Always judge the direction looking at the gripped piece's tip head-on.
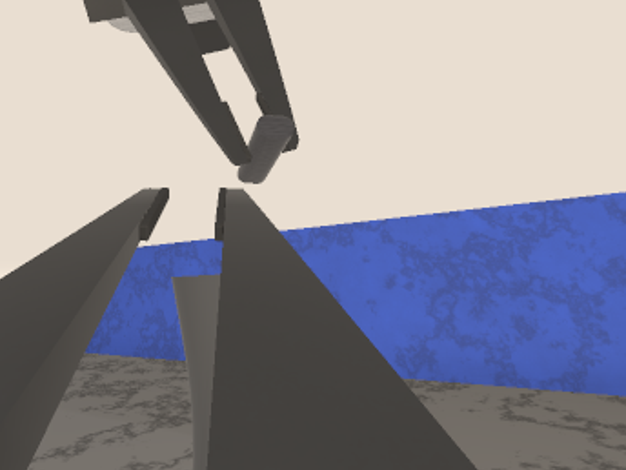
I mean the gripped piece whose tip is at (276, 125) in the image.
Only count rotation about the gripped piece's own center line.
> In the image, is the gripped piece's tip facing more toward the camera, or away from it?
Toward

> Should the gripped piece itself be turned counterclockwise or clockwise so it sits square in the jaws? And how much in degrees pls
19° counterclockwise
